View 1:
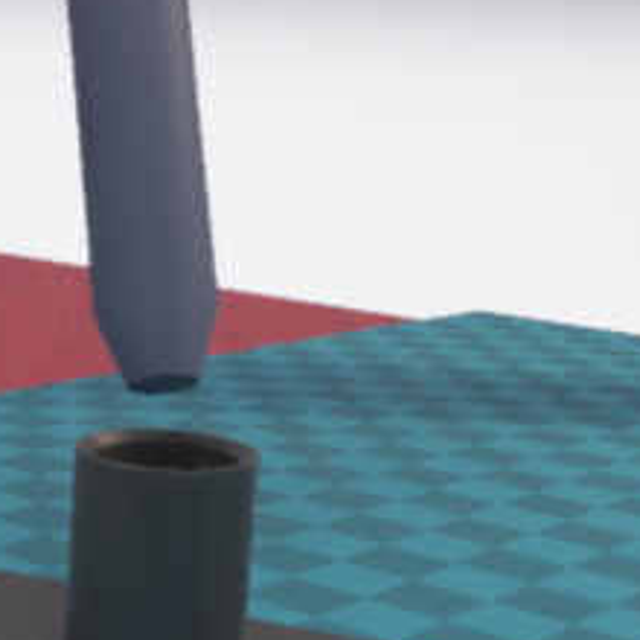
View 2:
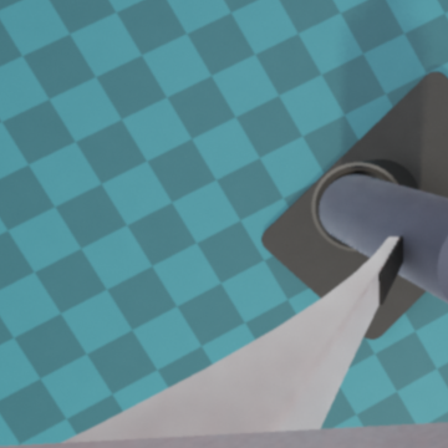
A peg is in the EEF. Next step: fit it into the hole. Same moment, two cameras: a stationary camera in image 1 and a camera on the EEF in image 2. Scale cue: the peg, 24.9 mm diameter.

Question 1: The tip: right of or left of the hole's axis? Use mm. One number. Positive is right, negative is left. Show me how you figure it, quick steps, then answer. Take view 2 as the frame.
Tip at (343,203), hole at (358,207)
Gap along the axis ≈ 13.6 mm
Pushed straight in, it lands at (351,199)
Its miss has a component of 7.6 px left
Scale that way ≈ 2.56 px/mm
Offset = 7.6 / 2.56 = 3.0 mm
Final answer: -3.0

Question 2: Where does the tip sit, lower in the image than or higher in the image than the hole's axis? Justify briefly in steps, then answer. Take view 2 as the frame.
Tip at (343,203), hole at (358,207)
Gap along the axis ≈ 13.6 mm
Pushed straight in, it lands at (351,199)
Its miss has a component of 7.2 px up in the image
Scale that way ≈ 2.44 px/mm
Offset = 7.2 / 2.44 = 3.0 mm
Final answer: Higher

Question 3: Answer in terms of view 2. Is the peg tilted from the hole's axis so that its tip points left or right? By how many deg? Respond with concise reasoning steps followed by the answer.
Tip at (343,203)
50 mm back along its center line: (387,221)
If it were straight, that would be at (304,218)
The difference has a component of 78.2 px right
At about 3.3 px/mm, that's 78.2 / 3.3 = 23.7 mm
Its back end leans asin(23.7 / 50) = 28° that way, so its tip points left
Final answer: 28 degrees left

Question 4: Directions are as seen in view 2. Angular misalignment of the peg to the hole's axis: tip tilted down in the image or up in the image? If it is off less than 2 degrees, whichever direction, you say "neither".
Up
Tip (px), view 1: (163,384)
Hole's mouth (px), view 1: (166,449)
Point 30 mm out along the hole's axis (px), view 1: (176,297)
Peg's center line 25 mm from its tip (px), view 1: (151,262)
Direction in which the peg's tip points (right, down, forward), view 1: [0.07, 0.97, -0.21]
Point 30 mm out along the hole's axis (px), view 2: (341,215)
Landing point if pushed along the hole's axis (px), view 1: (158,453)

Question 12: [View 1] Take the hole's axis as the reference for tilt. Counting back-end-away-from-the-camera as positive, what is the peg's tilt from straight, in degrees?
27 degrees

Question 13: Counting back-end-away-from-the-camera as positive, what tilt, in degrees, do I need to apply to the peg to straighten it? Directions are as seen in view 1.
-27 degrees
